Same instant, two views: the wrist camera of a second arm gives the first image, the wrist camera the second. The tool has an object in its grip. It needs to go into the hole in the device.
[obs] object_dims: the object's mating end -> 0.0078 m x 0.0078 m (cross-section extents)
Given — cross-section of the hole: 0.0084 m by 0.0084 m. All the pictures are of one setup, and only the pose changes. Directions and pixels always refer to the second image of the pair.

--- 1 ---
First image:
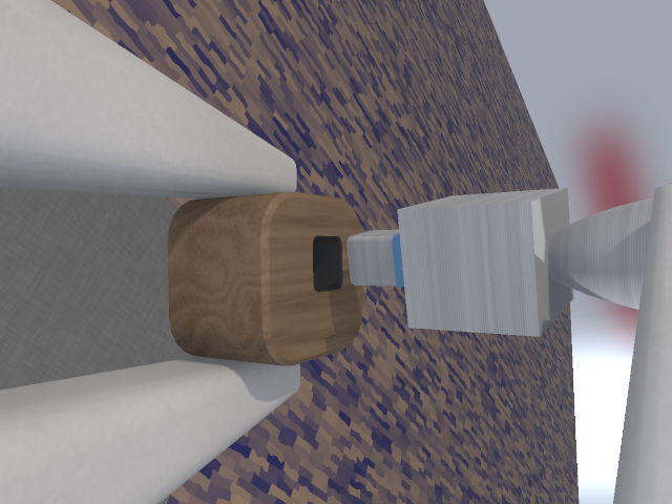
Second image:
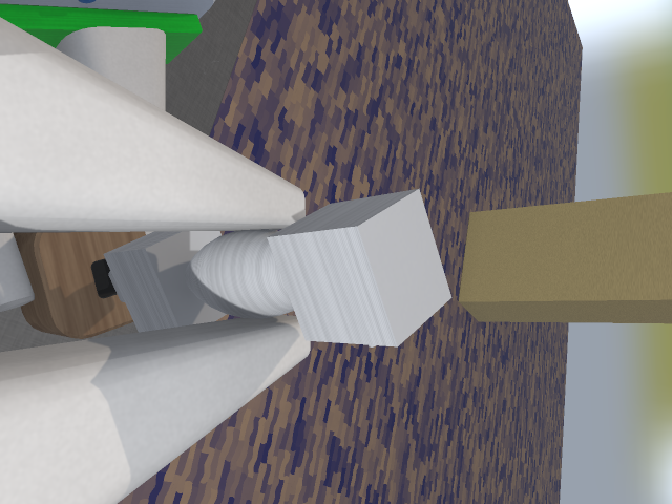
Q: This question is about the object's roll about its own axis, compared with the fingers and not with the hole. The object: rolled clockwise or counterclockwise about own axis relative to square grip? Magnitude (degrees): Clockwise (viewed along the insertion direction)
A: Counterclockwise, 21.4°
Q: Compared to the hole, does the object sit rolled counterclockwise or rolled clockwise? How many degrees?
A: Counterclockwise, 9.2°
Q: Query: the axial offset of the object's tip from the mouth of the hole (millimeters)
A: 5.4 mm

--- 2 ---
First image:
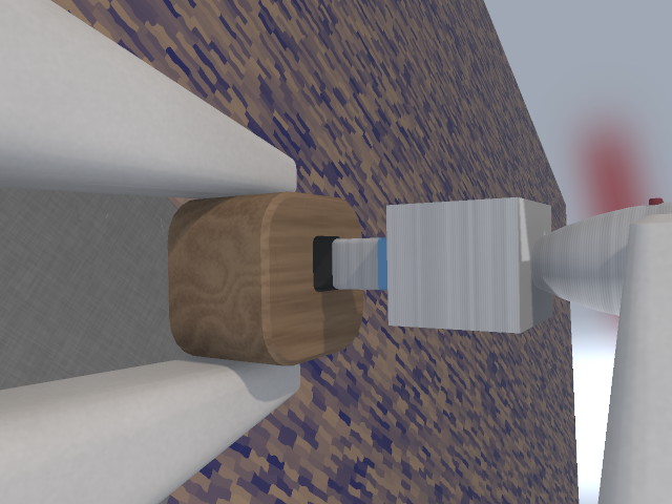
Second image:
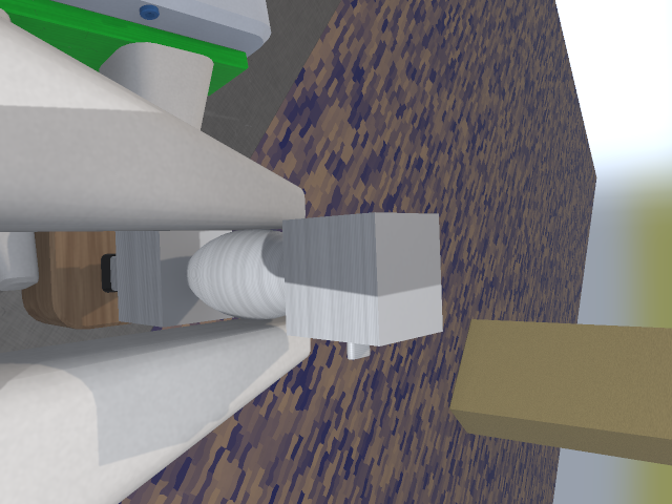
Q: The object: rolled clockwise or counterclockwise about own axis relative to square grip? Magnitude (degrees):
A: 0.0°
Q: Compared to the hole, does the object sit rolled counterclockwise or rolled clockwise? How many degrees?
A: 0.0°
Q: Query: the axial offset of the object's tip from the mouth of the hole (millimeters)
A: 3.1 mm

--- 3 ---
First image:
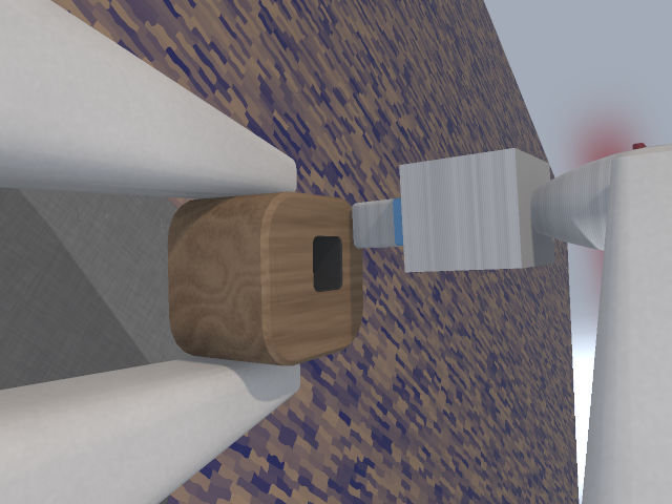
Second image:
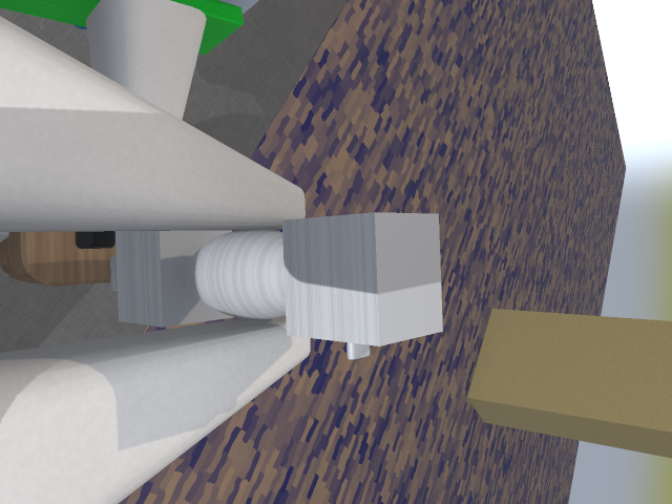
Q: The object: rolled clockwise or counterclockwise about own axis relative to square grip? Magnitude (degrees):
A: 0.0°
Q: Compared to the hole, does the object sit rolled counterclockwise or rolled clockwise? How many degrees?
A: 0.0°
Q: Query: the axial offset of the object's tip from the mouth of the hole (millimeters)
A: 1.2 mm

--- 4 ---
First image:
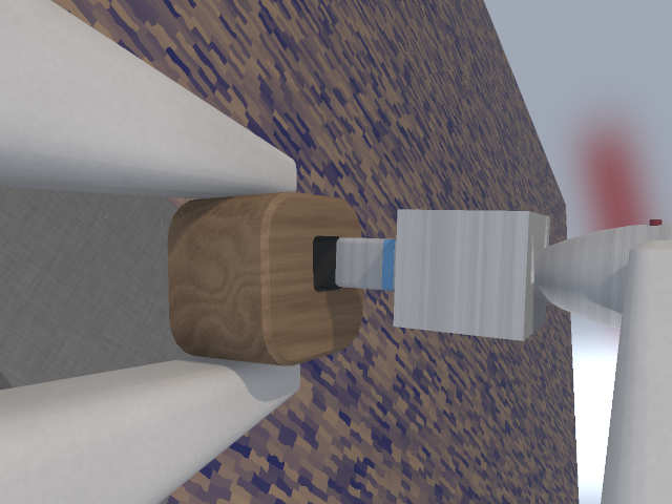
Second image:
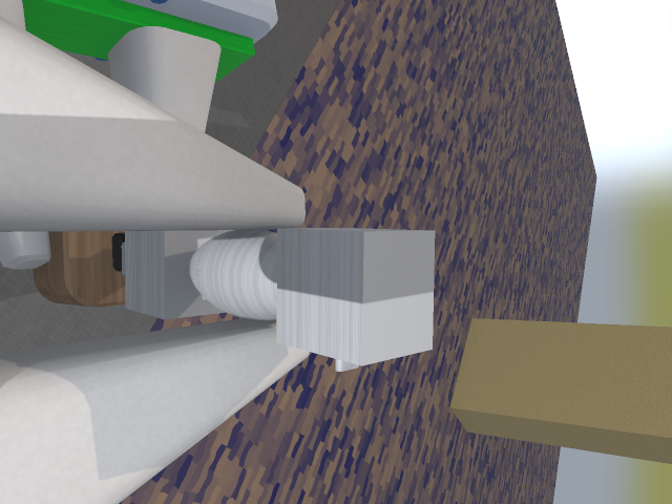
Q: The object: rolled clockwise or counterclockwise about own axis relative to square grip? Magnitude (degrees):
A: Clockwise, 0.1°
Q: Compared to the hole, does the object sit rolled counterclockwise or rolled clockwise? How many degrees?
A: 0.0°
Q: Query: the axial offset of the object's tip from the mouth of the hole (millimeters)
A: 2.5 mm
